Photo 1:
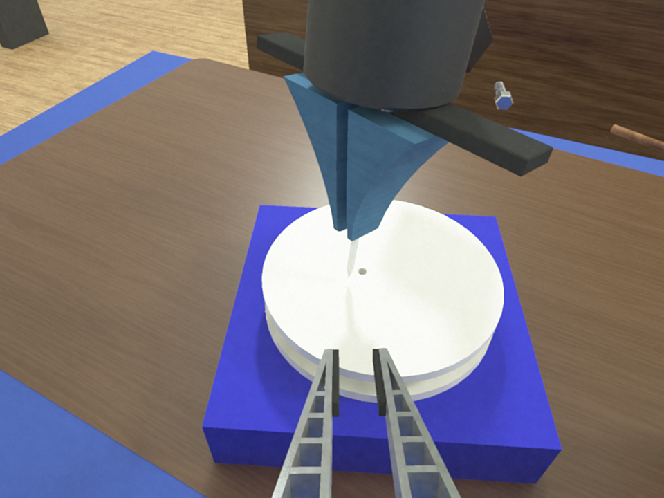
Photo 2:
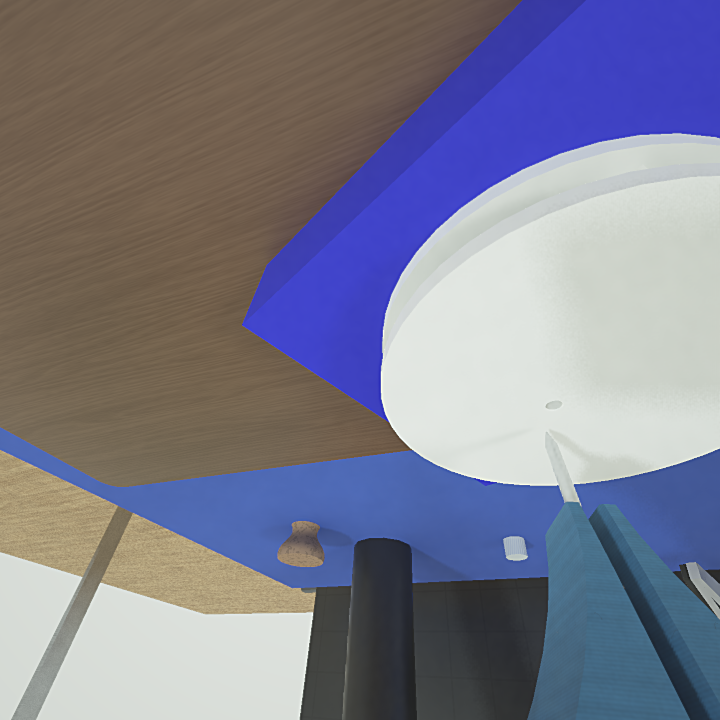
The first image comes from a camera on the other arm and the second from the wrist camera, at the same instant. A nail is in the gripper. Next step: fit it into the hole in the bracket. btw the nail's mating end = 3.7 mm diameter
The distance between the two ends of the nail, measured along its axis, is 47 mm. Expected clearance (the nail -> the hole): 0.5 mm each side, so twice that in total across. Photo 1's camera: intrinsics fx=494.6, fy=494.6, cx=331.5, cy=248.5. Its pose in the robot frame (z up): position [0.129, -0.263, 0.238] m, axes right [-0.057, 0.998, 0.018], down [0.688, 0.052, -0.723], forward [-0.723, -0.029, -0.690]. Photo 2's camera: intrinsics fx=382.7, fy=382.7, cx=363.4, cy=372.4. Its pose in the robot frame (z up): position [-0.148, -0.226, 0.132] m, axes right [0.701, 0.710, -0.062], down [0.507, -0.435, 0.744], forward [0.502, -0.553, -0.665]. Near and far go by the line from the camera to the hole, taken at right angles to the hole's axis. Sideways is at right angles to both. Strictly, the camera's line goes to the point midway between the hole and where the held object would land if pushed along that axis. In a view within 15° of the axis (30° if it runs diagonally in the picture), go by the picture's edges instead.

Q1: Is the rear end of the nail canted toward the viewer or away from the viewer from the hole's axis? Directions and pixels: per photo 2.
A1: toward
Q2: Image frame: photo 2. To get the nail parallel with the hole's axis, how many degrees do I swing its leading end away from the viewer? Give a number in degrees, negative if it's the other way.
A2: -7
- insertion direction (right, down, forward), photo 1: [-0.02, 0.72, 0.69]
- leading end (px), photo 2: (546, 432)
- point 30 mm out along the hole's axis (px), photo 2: (586, 501)
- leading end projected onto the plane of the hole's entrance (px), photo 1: (348, 281)
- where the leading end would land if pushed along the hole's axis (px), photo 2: (543, 424)
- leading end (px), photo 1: (348, 277)
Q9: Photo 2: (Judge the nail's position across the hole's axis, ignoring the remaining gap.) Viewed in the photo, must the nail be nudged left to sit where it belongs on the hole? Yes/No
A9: No
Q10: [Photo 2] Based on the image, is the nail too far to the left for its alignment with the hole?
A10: Yes
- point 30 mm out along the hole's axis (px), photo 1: (366, 226)
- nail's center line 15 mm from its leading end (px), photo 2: (560, 471)
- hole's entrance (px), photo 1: (362, 271)
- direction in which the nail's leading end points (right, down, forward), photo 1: [-0.11, 0.79, 0.61]
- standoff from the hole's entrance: 2.8 mm
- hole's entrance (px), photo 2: (554, 405)
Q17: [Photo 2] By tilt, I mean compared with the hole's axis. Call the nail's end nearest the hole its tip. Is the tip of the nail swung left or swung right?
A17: It's swung left.
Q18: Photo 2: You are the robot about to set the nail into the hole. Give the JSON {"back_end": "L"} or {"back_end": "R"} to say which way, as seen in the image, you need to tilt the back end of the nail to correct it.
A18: {"back_end": "L"}
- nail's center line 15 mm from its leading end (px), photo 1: (352, 253)
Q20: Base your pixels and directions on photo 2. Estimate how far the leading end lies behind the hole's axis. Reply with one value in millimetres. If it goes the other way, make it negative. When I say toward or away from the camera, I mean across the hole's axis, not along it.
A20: 9.1
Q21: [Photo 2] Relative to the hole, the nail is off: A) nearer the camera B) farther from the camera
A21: B
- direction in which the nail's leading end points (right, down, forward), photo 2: [0.08, -0.65, 0.76]
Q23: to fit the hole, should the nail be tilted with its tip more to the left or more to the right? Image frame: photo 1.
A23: right
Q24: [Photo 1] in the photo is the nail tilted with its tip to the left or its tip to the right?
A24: left
